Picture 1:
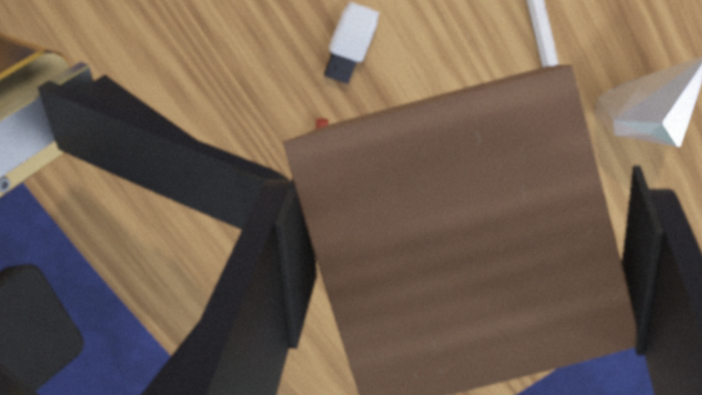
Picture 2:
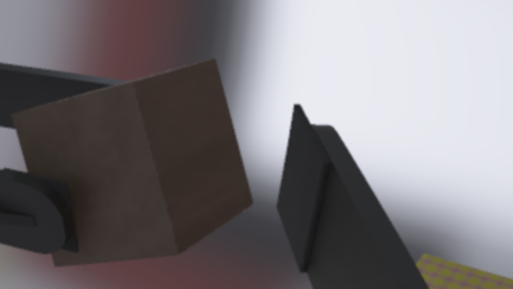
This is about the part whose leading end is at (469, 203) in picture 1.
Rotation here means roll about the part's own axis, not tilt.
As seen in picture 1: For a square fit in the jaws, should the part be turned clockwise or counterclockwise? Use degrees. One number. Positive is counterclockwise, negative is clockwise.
-16
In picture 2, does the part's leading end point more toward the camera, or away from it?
Toward
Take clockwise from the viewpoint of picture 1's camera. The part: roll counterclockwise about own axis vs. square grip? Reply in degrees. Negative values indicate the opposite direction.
16
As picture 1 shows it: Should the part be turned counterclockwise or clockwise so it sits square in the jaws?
Clockwise
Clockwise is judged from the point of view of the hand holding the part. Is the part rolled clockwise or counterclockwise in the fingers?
Counterclockwise
